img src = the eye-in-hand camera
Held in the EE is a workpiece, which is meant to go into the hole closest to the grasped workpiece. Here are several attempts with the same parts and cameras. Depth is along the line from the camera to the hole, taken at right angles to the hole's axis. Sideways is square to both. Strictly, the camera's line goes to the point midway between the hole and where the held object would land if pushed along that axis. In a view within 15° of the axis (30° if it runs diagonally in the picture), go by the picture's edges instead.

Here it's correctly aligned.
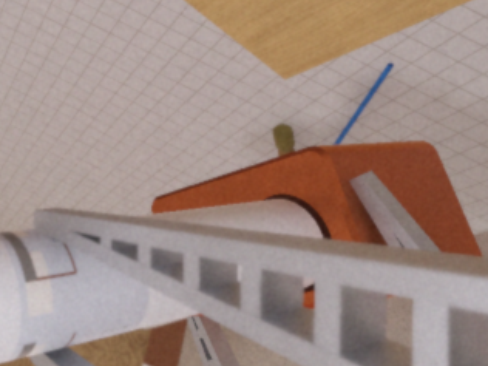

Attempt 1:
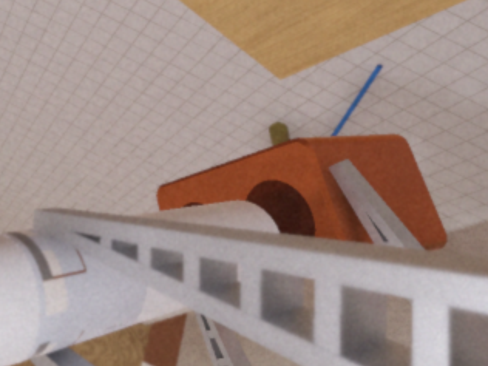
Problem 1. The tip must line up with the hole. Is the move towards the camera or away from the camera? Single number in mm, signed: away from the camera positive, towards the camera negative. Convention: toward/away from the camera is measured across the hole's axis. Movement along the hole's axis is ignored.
2.6
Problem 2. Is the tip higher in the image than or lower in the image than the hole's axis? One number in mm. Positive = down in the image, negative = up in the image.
4.4
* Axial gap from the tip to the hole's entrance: 20.9 mm

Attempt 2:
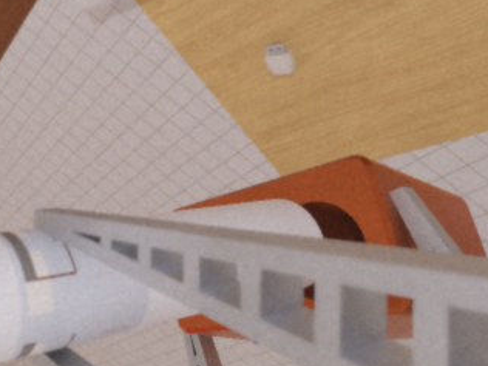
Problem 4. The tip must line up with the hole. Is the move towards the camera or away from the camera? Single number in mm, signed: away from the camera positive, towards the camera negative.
-6.4
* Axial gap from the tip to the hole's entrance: 5.3 mm

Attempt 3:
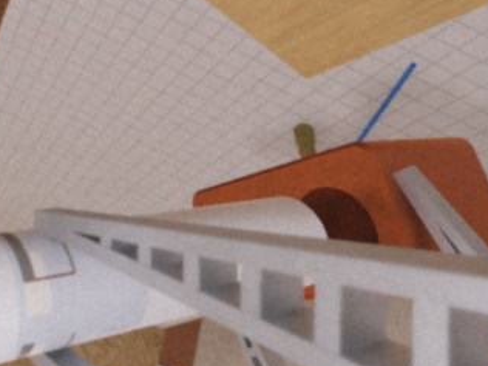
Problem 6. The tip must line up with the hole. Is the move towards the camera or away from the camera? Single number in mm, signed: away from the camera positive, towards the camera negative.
0.3
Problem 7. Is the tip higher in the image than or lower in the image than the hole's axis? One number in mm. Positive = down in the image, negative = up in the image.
0.1
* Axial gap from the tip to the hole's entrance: 20.3 mm
